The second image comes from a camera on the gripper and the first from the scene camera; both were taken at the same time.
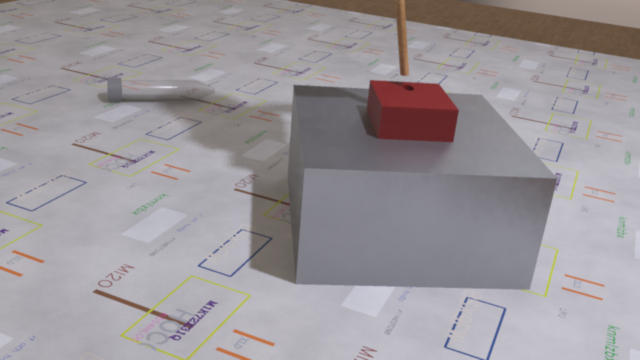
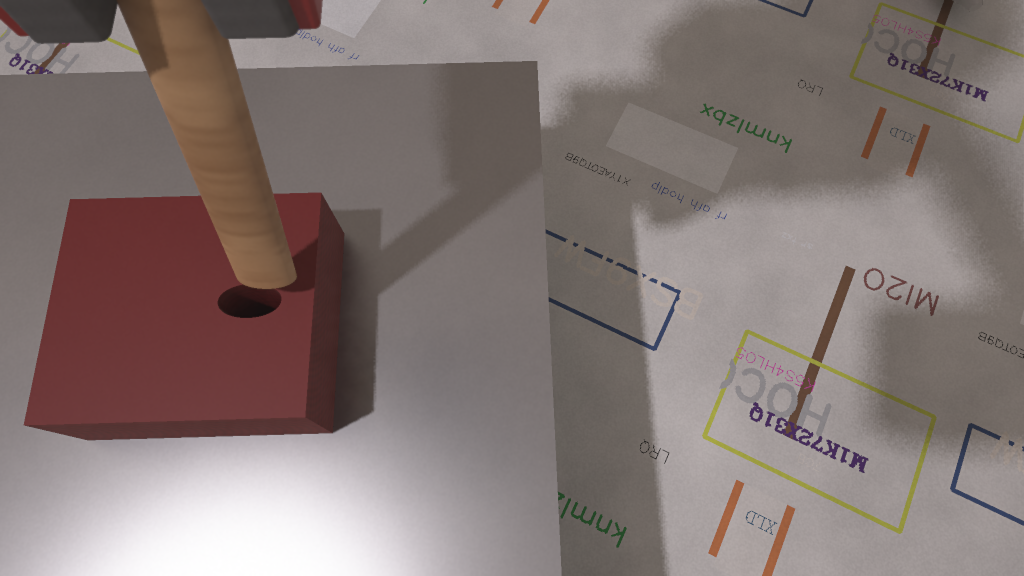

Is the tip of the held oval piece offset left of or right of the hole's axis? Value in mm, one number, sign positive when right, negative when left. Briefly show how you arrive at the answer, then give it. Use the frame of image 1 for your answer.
Tip at [404, 74], hole at [408, 87]
Gap along the axis ≈ 7.4 mm
Pushed straight in, it lands at [403, 84]
Its miss has a component of 5.5 px left
Scale that way ≈ 1.48 px/mm
Offset = 5.5 / 1.48 = 3.7 mm
=> -3.7

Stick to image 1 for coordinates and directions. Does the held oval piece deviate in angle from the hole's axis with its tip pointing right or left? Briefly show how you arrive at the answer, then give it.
Tip at [404, 74]
30 mm back along its center line: [401, 29]
If it were straight, that would be at [410, 30]
The difference has a component of 9.0 px left
At about 1.52 px/mm, that's 9.0 / 1.52 = 5.9 mm
Its tail end leans asin(5.9 / 30) = 11° that way, so its tip points right
=> Right

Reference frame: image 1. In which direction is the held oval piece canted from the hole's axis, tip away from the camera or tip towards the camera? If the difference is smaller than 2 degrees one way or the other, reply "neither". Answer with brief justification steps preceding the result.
If it were straight, the held oval piece would be seen about 74° from end-on
It's seen about 79° from end-on
Its tail end leans 79 - 74 = 5° away from the camera, so its tip points towards the camera
=> Towards

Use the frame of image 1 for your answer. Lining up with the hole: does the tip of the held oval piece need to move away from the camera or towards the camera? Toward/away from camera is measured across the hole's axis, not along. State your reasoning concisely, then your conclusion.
Image 1: tip at [404, 74], hole at [408, 87]
Image 2: tip at [266, 276], hole at [249, 300]
Let g be the gap along the axis, d the offset away from image 1's camera, and s the offset to the right in image 1
s ≈ -3.7 mm
In image 1 it looks 8.5 mm out along the axis: 0.96 g + 0.29 d = 8.5
In image 2 it looks 1.1 mm out along the axis: 0.46 g - 0.78 d - 0.43 s = 1.1
Solving: g = 7.4 mm, d = 5.0 mm
=> Towards

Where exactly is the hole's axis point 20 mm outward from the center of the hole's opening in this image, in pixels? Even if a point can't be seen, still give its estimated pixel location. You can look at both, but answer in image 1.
[412, 58]

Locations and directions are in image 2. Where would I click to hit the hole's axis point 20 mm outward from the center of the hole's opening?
[209, 265]

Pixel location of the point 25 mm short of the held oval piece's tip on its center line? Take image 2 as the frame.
[239, 199]

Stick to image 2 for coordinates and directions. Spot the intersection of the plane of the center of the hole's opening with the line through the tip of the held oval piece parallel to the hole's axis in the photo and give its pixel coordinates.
[278, 288]

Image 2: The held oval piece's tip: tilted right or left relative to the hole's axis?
Left
